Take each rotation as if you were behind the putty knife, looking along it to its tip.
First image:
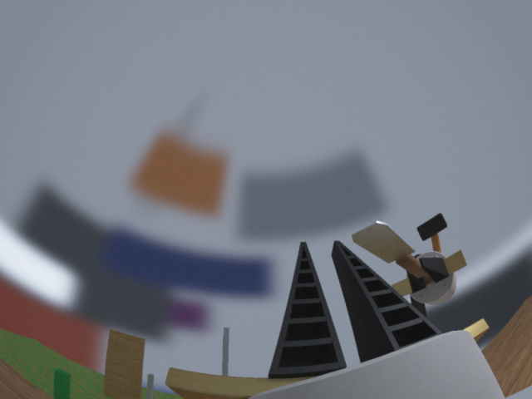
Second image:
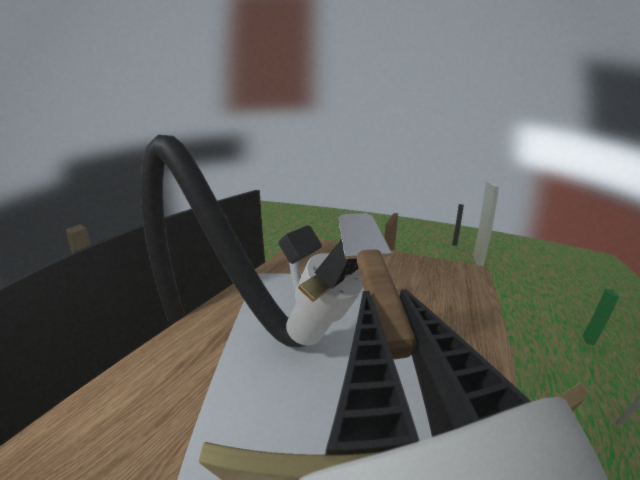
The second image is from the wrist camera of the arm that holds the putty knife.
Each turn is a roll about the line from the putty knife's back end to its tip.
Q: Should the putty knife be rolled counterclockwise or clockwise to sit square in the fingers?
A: Clockwise
